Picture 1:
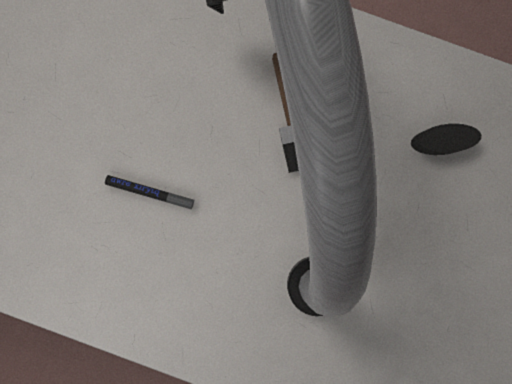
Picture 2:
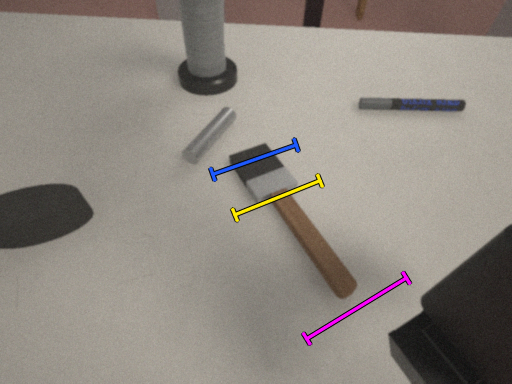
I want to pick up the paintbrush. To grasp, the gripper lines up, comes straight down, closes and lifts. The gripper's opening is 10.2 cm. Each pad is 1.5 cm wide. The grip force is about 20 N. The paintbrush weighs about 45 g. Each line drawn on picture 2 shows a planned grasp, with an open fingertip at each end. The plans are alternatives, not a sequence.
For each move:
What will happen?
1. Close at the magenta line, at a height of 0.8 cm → The fingers miss it, and close on air.
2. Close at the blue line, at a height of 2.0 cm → The fingers miss it, and close on air.
